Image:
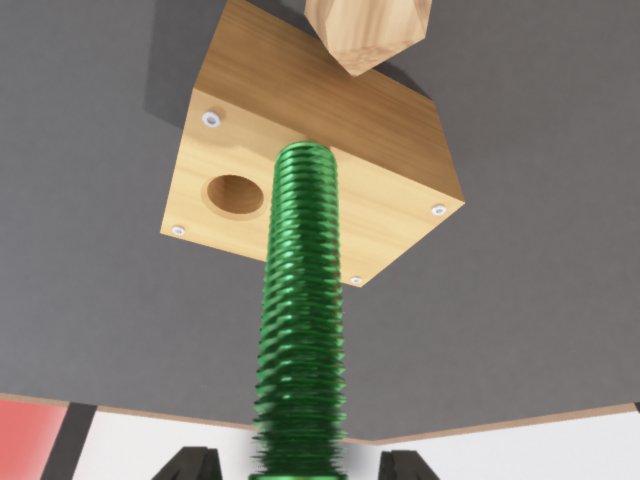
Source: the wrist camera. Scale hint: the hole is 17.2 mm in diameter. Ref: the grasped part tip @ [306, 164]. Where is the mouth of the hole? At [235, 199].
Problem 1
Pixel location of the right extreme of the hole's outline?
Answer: [263, 203]
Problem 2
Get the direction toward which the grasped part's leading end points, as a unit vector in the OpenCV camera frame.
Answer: [0.00, -0.84, 0.54]
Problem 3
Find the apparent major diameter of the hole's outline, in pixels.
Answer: 58 px
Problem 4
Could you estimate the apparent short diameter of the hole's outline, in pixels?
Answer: 38 px
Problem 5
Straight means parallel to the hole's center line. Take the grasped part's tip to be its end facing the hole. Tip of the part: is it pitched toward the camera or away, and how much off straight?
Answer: Toward, 3°
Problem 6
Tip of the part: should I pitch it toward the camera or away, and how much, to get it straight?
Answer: Away, 3°
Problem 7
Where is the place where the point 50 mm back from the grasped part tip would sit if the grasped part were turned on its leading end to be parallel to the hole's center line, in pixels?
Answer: [296, 362]
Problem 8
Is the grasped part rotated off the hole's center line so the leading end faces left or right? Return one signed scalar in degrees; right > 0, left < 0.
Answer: -1
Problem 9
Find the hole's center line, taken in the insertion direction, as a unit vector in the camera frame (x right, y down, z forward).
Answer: [0.01, -0.81, 0.58]
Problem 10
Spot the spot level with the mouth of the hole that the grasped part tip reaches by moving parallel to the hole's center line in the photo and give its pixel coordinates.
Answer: [306, 151]
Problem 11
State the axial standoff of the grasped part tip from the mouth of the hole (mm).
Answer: 4.7 mm
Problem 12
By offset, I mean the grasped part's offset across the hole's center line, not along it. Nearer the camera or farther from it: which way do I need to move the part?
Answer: Farther from it.
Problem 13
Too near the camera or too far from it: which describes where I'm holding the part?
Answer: Too near the camera.
